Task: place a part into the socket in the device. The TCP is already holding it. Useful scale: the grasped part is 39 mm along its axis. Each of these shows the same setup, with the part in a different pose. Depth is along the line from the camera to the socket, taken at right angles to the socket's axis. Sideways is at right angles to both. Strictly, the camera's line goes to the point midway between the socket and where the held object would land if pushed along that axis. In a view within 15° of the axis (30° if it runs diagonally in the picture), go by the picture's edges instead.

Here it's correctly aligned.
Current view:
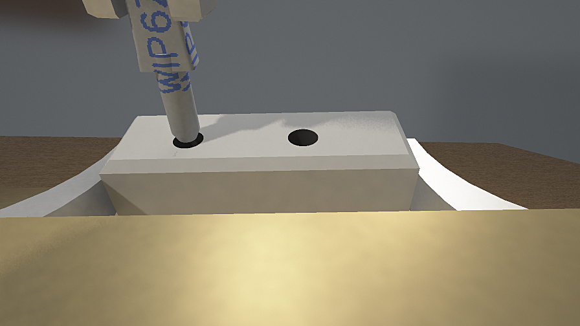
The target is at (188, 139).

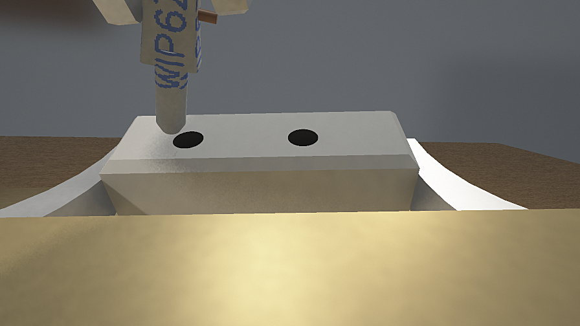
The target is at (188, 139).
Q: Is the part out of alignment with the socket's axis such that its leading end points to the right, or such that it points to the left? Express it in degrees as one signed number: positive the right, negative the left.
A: -12

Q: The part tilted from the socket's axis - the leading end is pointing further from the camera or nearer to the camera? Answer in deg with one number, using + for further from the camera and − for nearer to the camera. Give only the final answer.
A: 11

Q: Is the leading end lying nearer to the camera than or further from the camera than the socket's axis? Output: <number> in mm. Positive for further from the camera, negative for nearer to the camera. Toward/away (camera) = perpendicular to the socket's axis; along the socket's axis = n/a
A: 2

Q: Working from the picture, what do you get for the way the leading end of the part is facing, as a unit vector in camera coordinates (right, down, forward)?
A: [-0.23, 0.70, 0.68]

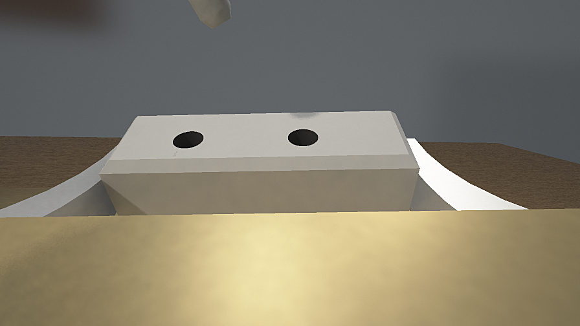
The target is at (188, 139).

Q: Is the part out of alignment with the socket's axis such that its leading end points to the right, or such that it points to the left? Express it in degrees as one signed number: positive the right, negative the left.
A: 22

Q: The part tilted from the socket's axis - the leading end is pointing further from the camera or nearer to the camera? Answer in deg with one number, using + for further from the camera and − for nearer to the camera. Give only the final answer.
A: -18

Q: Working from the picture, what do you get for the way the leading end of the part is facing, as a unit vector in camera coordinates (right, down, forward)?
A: [0.46, 0.79, 0.41]

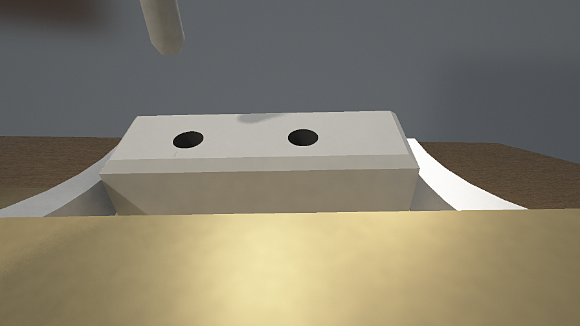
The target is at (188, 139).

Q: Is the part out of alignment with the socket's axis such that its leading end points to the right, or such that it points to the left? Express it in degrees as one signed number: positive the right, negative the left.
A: 0

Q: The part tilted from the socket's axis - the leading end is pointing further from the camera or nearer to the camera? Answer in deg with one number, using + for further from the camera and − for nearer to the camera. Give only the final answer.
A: 2

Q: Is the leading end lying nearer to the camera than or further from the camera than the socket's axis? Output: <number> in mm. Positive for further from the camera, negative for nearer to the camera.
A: 1

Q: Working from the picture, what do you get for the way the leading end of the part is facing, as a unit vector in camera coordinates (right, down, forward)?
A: [0.02, 0.77, 0.64]

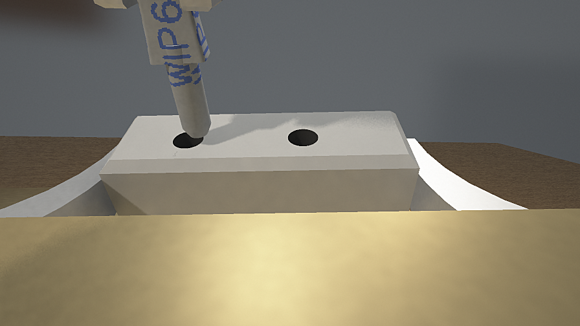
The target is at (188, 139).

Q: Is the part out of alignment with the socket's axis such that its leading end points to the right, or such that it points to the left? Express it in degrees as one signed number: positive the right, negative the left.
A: 1

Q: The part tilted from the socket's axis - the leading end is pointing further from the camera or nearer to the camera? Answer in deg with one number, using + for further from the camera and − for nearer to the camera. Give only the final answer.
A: -2

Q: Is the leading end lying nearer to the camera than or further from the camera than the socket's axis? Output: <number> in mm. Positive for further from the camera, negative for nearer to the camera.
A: -2

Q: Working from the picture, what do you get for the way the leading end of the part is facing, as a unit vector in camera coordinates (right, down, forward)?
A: [0.05, 0.80, 0.60]

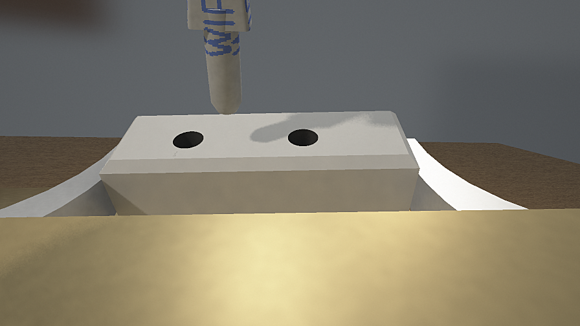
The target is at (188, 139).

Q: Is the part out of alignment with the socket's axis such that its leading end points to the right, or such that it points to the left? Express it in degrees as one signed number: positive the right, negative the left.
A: -3

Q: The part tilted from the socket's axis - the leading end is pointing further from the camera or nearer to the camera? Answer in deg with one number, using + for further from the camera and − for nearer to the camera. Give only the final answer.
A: 2

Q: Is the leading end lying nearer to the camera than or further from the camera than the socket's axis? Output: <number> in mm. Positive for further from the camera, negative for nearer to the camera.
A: -5

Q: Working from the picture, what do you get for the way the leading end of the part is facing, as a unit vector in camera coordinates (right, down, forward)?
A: [-0.04, 0.78, 0.63]
